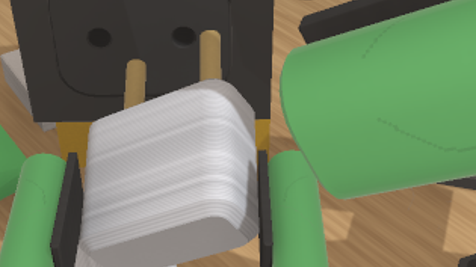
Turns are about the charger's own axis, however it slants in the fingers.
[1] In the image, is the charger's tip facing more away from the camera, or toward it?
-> Away
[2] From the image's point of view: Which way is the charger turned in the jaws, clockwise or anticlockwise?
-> Anticlockwise
